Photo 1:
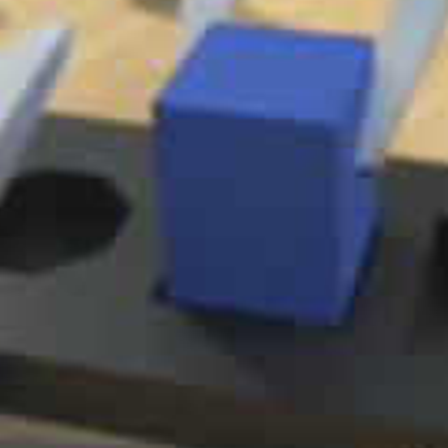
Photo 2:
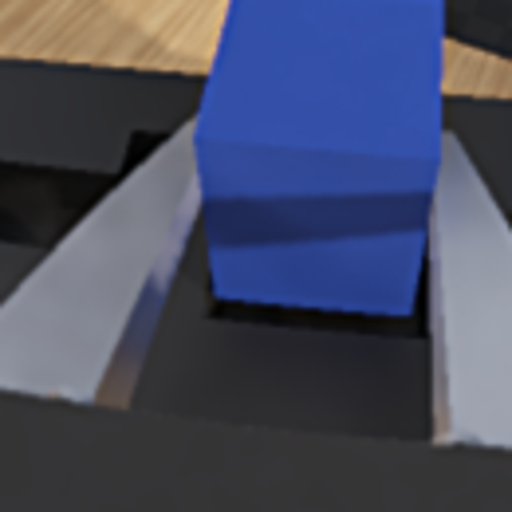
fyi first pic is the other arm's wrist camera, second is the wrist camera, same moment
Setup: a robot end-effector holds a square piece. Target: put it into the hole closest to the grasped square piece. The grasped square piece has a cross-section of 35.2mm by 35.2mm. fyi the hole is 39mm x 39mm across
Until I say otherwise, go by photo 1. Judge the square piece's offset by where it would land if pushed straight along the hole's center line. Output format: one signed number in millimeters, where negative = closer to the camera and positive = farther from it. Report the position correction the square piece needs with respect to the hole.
1.7
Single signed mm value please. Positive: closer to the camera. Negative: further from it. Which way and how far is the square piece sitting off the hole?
1.7
